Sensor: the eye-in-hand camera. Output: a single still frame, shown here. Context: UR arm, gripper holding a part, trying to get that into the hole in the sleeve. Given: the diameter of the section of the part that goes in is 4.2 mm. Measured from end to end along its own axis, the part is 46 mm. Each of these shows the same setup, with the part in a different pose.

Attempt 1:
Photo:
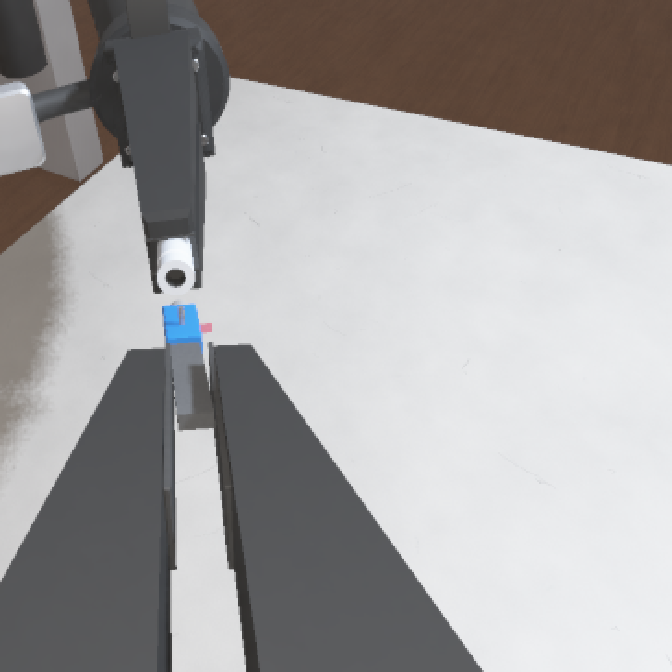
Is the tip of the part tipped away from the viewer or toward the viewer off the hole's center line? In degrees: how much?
0.5 degrees away
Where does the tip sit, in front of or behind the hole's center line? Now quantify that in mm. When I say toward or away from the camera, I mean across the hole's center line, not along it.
3.6 mm behind
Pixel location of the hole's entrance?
(175, 278)
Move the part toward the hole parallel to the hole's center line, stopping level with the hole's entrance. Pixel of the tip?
(177, 291)

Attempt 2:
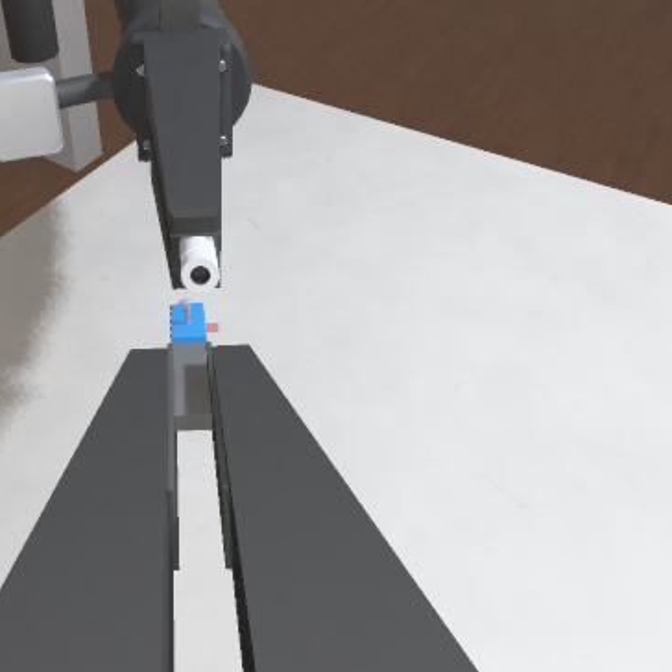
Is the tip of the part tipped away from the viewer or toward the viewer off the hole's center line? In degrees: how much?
0.0 degrees
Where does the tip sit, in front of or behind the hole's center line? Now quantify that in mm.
3.1 mm behind
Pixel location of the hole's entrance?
(200, 275)
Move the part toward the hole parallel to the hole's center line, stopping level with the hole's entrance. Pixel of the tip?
(185, 288)

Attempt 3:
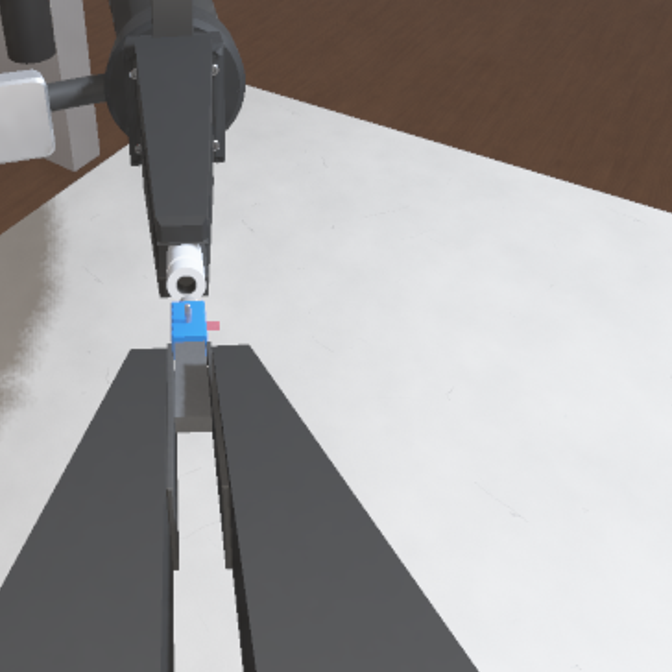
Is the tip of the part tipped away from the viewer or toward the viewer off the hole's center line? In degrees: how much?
1.3 degrees toward
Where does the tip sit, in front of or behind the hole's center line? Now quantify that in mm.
1.3 mm behind
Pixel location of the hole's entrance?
(186, 285)
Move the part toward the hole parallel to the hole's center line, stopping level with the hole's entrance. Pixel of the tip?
(187, 290)

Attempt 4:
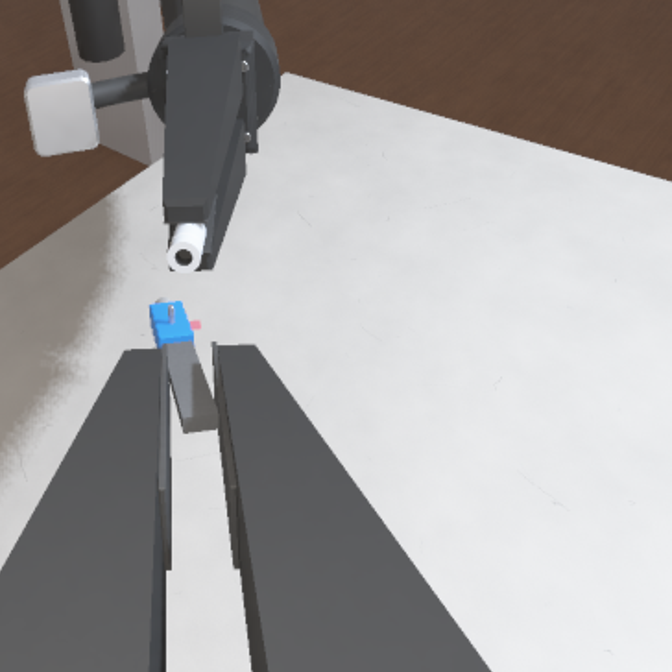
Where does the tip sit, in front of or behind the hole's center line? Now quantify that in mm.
0.4 mm in front
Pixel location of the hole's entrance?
(183, 257)
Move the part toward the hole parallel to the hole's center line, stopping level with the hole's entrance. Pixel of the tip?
(178, 254)

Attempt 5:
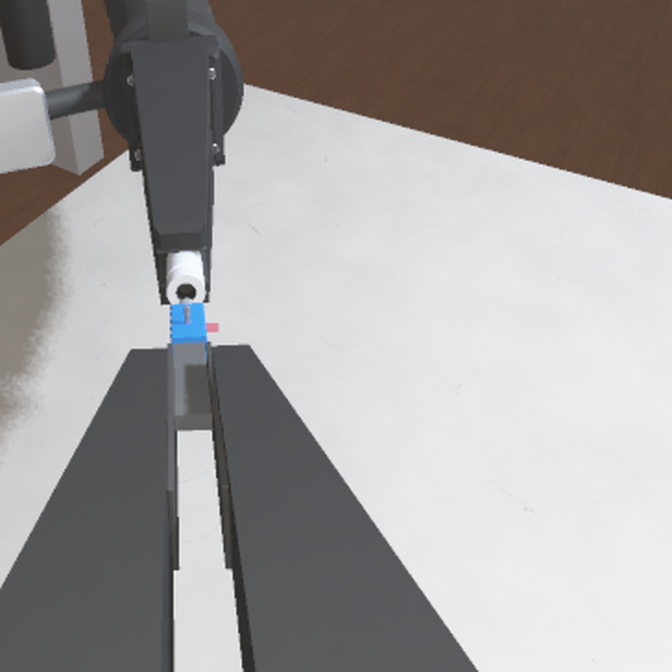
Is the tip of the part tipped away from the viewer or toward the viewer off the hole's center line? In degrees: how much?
0.0 degrees
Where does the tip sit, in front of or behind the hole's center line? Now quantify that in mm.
0.0 mm
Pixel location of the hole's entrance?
(186, 292)
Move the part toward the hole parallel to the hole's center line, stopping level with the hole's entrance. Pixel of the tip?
(186, 292)

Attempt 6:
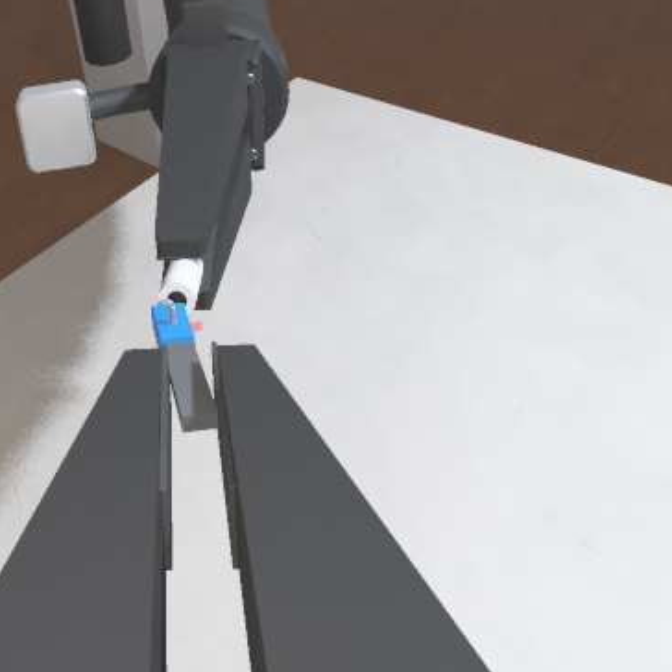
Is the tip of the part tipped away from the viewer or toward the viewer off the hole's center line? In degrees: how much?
4.6 degrees away
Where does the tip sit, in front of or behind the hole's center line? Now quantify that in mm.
2.9 mm in front
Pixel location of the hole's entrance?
(176, 300)
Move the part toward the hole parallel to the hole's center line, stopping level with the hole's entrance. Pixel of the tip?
(171, 287)

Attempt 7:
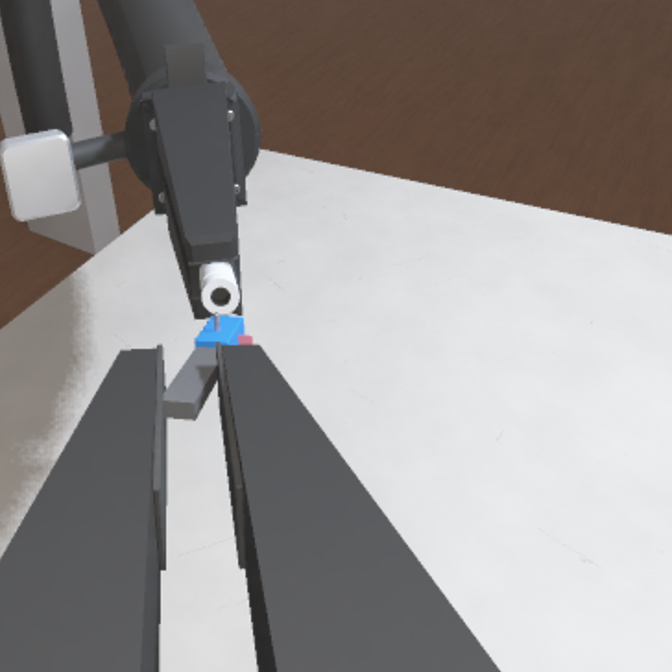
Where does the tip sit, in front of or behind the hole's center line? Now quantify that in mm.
2.5 mm behind
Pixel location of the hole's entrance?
(220, 296)
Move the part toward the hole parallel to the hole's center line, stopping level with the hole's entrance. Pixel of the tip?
(228, 305)

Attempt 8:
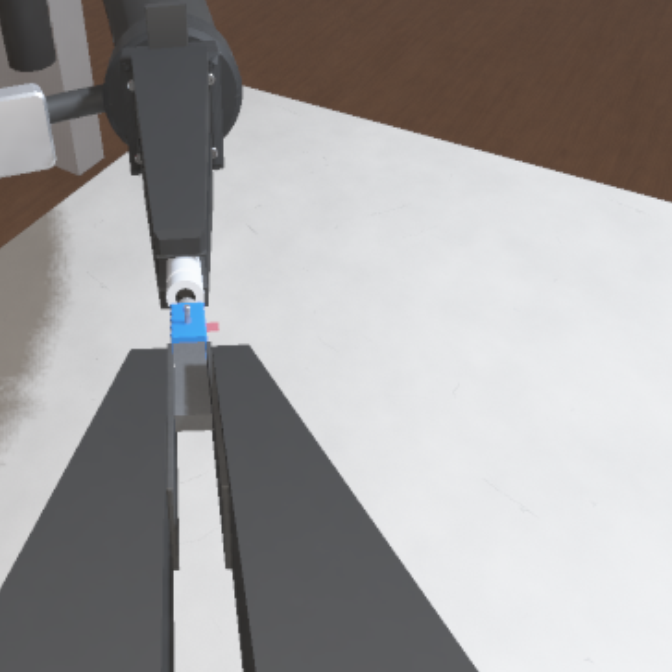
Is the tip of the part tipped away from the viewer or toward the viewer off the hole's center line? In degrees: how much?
0.4 degrees toward
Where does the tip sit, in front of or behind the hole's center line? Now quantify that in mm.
2.7 mm in front
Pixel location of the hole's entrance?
(185, 297)
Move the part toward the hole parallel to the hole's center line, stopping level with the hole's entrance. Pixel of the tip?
(186, 287)
